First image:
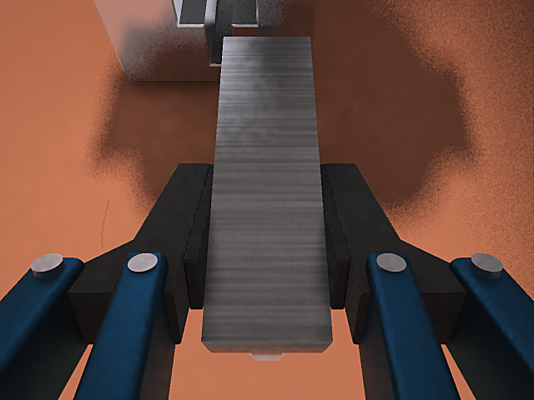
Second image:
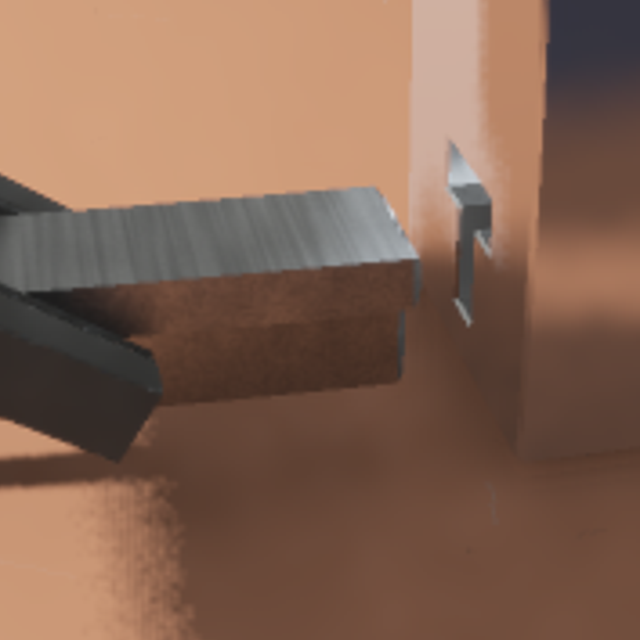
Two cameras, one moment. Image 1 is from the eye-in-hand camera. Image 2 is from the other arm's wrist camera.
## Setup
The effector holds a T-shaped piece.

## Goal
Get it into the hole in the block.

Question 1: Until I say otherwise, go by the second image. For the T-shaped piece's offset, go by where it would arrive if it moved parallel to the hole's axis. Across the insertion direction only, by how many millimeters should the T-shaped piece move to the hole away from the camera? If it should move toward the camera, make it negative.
+13.7 mm
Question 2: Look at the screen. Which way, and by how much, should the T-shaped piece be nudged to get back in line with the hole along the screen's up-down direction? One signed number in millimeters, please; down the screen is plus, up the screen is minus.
-7.1 mm
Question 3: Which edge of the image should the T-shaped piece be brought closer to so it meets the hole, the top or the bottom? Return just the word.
top
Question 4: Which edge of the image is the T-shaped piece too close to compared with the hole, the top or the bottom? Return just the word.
bottom
